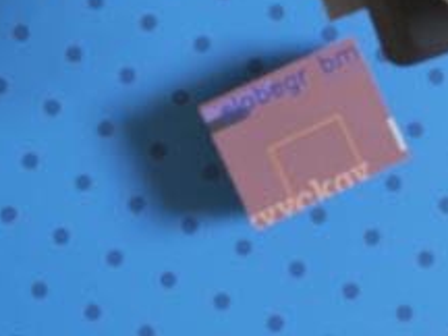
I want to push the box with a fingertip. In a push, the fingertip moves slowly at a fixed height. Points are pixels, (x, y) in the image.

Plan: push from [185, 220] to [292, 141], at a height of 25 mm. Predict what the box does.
It slides along with almost no turn.
